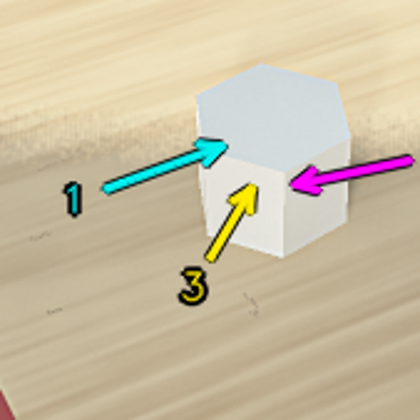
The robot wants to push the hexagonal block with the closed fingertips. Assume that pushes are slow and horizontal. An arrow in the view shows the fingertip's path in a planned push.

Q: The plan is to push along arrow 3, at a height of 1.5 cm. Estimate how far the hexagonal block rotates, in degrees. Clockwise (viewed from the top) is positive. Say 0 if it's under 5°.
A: 0

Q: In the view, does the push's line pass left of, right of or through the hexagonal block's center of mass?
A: Through it

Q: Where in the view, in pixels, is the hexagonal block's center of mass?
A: (271, 159)
